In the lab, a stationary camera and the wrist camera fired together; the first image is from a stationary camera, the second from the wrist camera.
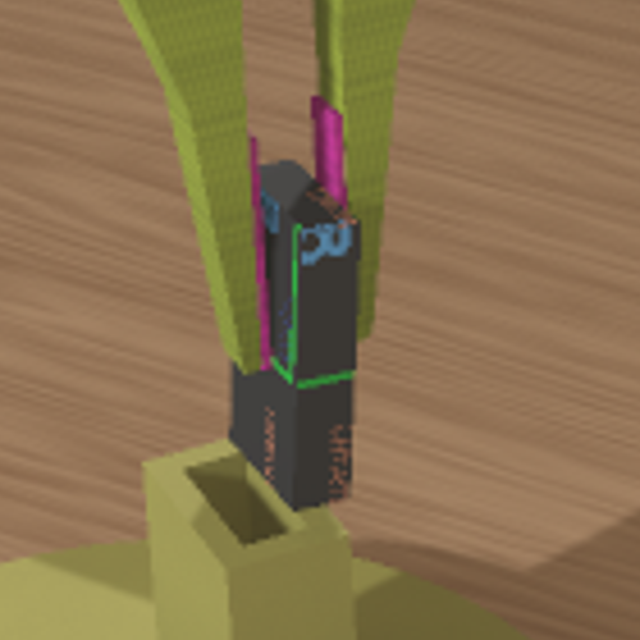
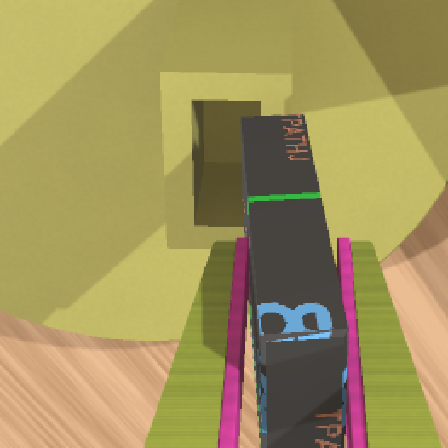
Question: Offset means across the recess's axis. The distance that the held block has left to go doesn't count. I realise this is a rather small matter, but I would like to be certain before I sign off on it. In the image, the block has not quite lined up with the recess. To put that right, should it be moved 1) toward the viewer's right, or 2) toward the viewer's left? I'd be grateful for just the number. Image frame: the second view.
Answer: 2

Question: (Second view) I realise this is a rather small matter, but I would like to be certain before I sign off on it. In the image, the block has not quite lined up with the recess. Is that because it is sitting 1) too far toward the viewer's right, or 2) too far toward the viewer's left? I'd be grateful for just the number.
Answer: 1

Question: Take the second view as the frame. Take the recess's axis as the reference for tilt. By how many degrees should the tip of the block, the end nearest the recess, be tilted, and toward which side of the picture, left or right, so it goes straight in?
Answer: 5° to the right

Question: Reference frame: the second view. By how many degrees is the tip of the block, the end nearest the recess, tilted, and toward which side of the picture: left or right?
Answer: 5° to the left
